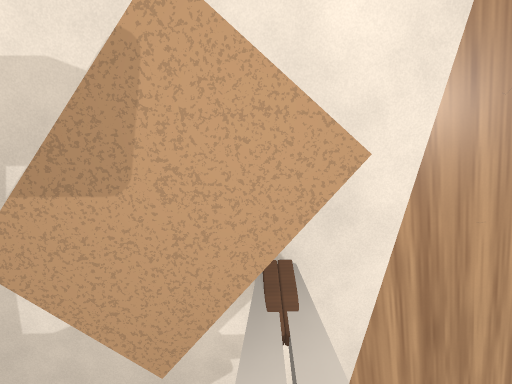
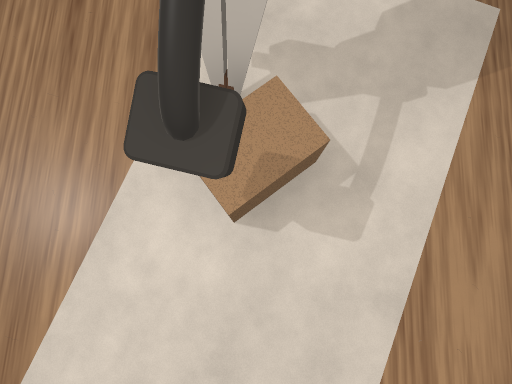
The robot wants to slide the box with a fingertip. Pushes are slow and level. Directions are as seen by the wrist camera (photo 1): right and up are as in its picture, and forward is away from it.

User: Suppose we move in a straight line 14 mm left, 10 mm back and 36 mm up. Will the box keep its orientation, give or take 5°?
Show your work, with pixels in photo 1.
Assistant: The push goes from [276, 265] to [243, 182].
In photo 1, it goes mostly up.
The center of mass is at [185, 184]. Projected to the push's height, it's at [197, 171].
The push's line passes right of the center of mass.
Pushing up, right of the center of mass, turns it counterclockwise.
Answer: No.

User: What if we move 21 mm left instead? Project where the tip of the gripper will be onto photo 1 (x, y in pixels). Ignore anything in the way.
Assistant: [228, 265]
